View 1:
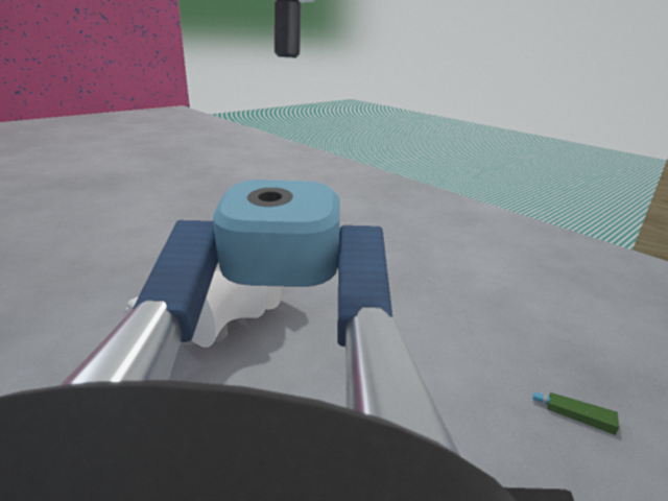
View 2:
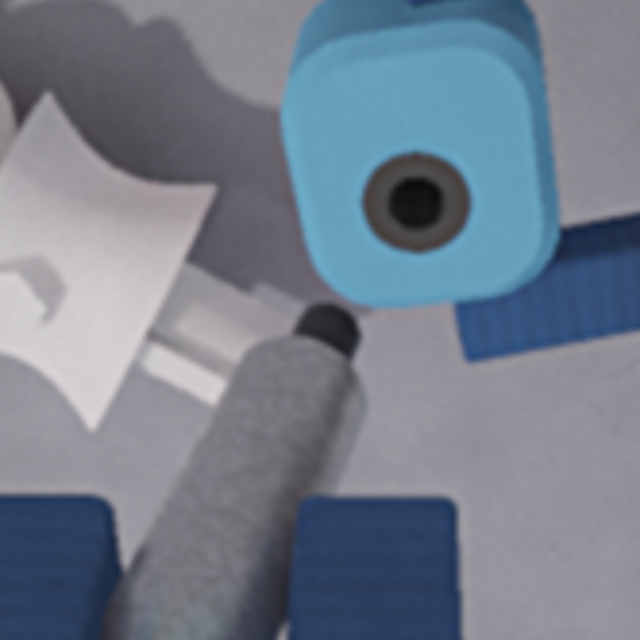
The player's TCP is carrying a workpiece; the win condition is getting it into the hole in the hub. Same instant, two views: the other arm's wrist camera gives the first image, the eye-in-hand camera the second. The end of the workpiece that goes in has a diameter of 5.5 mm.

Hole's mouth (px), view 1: (270, 196)
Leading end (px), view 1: (287, 57)
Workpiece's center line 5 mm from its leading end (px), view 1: (287, 31)
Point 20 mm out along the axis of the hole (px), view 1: (265, 110)
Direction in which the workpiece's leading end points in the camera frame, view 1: [-0.06, 0.92, 0.39]
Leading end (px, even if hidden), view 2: (331, 327)
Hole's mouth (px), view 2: (416, 203)
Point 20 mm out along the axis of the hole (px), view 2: (412, 305)
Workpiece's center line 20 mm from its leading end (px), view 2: (268, 462)
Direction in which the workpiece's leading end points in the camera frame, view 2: [0.20, -0.61, 0.77]
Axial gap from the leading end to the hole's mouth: 29.7 mm
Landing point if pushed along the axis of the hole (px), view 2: (349, 171)
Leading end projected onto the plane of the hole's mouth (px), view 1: (290, 187)
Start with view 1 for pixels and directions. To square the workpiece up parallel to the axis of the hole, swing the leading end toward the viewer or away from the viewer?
Away
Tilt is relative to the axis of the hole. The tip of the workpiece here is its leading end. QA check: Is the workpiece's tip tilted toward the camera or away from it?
The tip is tilted 9° toward the camera.
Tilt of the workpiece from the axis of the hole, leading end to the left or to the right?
Left
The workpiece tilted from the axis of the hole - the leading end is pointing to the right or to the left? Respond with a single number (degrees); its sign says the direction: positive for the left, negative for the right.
3
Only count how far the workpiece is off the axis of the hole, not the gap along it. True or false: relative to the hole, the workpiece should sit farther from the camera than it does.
False
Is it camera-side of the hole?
No.
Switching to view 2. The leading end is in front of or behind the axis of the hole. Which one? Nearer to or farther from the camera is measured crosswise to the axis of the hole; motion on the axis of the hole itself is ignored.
In front
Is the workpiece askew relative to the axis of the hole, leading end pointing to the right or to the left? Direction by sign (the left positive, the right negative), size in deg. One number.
-10
